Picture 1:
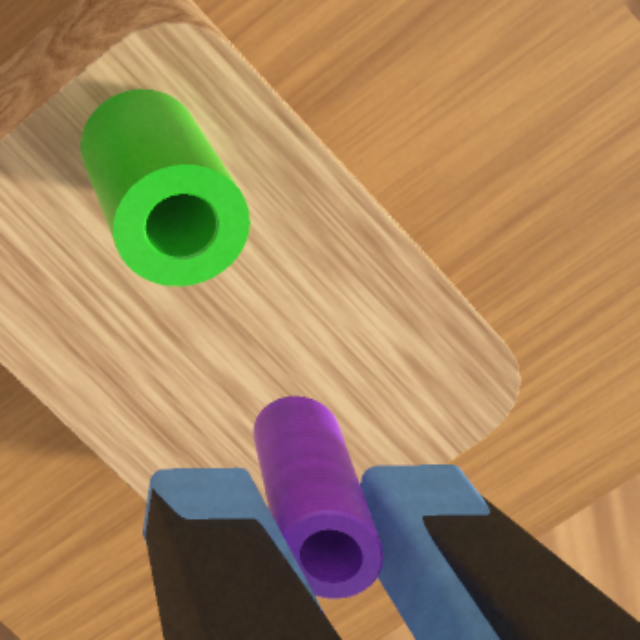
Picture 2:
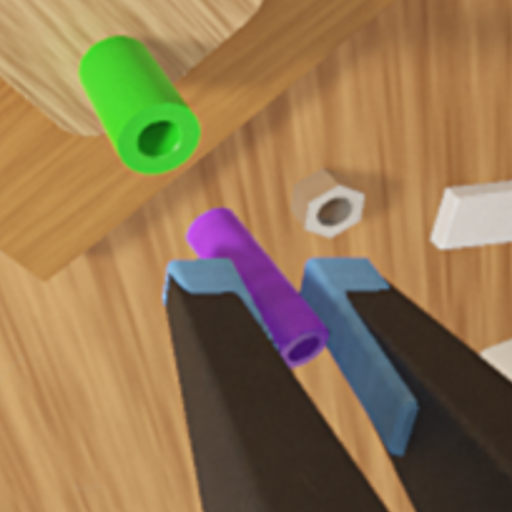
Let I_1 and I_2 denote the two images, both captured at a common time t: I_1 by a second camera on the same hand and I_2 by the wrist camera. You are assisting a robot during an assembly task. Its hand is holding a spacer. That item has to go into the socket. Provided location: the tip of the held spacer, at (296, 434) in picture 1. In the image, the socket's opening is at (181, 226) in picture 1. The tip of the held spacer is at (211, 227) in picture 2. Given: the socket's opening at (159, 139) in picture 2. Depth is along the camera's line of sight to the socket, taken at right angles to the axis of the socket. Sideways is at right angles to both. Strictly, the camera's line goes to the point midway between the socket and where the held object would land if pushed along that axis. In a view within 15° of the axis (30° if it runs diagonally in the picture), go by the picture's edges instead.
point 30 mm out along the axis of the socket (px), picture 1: (255, 372)
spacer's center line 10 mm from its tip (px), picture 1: (312, 490)
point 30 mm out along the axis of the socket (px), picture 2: (235, 261)
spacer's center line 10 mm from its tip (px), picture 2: (254, 284)
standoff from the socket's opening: 29.7 mm
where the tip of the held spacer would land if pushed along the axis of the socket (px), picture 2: (138, 110)
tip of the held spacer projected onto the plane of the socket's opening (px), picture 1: (215, 279)
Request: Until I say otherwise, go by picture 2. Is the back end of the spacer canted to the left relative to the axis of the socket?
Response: no
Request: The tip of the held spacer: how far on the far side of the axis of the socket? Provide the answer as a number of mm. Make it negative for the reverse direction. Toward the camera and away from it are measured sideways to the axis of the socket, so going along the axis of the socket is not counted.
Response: -7.8
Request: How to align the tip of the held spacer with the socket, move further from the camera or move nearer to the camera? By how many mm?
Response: 7.8 mm further
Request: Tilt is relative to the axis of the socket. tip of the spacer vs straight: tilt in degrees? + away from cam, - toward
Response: -11.1°
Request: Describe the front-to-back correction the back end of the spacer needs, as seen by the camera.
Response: Leaning toward the camera
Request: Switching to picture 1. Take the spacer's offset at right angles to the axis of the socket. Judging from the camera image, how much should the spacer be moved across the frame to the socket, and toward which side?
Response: 0.7 mm toward the left
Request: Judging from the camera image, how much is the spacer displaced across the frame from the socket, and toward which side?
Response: 0.7 mm toward the right
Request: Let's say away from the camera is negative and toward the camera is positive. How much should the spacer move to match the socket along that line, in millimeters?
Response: +7.8 mm
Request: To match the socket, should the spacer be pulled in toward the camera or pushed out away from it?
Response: Pulled in
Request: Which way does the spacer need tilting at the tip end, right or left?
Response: Left
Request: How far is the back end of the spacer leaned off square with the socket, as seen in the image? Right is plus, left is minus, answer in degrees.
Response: -5.6°
